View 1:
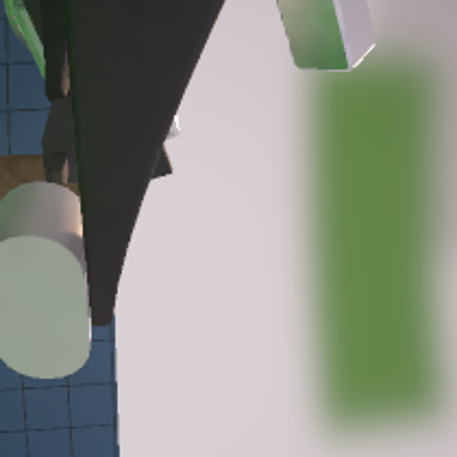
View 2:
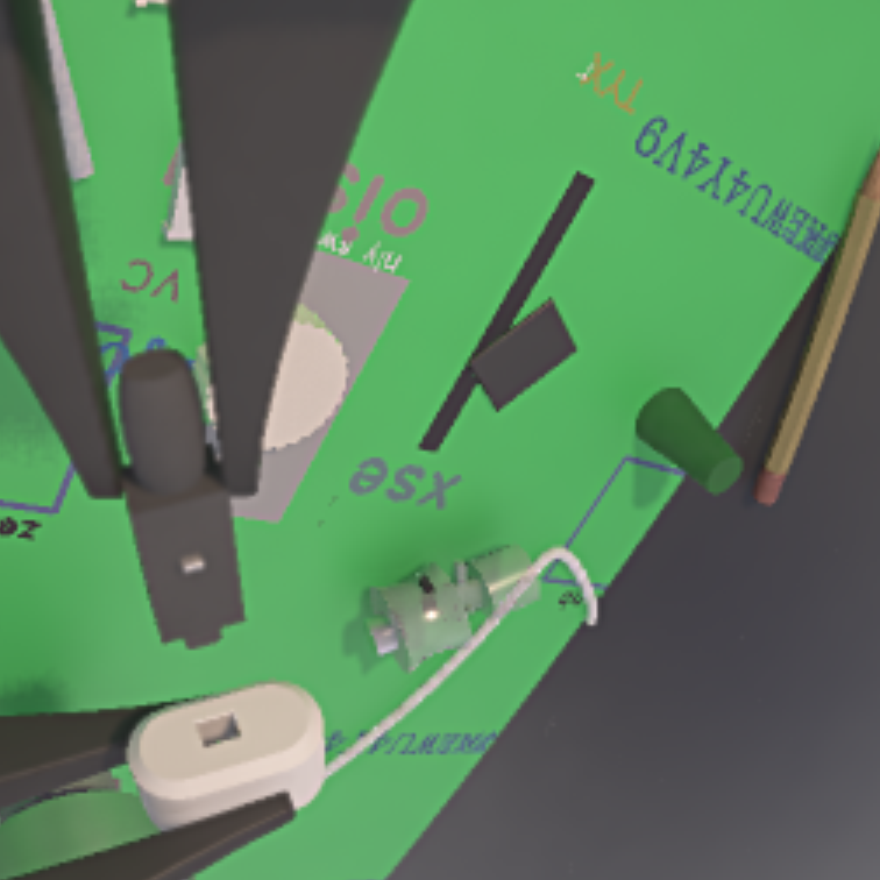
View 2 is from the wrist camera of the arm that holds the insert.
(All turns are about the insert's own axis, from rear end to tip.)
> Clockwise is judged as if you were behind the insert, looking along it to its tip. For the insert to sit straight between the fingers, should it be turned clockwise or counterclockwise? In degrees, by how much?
18° clockwise
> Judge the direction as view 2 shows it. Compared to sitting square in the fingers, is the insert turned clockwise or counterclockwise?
counterclockwise
